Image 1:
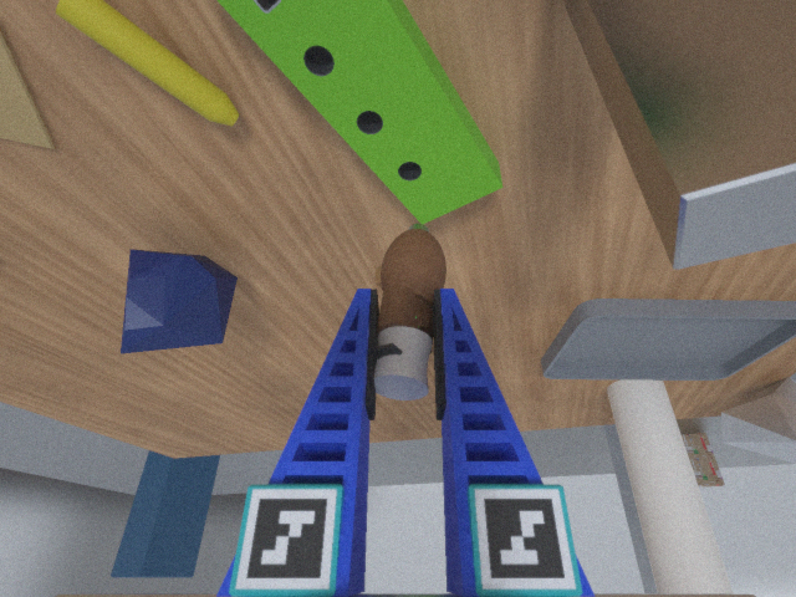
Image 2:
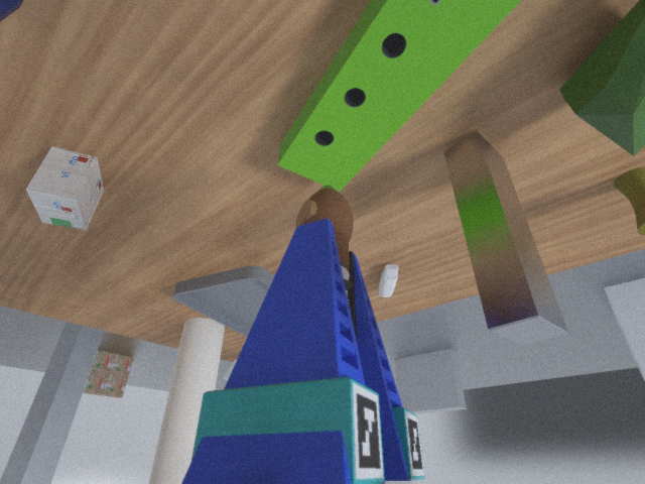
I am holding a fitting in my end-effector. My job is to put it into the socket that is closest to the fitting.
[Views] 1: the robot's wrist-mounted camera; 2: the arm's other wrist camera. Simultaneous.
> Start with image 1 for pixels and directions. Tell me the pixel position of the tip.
(418, 230)
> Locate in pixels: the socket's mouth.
(409, 171)
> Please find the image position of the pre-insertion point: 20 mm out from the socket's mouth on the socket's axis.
(410, 212)
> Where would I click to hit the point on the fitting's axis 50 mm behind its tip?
(401, 373)
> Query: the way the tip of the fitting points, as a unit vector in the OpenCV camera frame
[0.11, -0.82, 0.56]
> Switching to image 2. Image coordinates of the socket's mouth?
(324, 138)
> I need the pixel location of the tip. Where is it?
(327, 191)
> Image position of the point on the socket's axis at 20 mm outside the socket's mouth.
(323, 172)
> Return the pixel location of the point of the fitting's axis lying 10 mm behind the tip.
(327, 209)
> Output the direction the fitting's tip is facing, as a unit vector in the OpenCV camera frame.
[0.01, -0.78, 0.62]
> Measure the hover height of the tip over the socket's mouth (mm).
28 mm
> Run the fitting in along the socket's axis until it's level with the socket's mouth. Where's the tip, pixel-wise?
(327, 142)
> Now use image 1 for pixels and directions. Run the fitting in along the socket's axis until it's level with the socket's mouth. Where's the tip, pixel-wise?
(417, 170)
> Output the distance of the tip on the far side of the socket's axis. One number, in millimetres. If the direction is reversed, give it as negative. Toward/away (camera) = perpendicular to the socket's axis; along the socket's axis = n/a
0
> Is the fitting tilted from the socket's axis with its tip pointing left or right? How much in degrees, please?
Right, 6.0 degrees
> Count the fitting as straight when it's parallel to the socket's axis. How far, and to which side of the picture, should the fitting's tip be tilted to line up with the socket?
6.0° to the left
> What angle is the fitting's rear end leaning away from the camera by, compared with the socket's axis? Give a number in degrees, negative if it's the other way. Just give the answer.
-2.6
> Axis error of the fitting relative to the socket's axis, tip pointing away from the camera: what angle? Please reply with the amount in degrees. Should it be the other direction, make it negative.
2.6
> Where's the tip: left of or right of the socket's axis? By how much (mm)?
Right, 3 mm
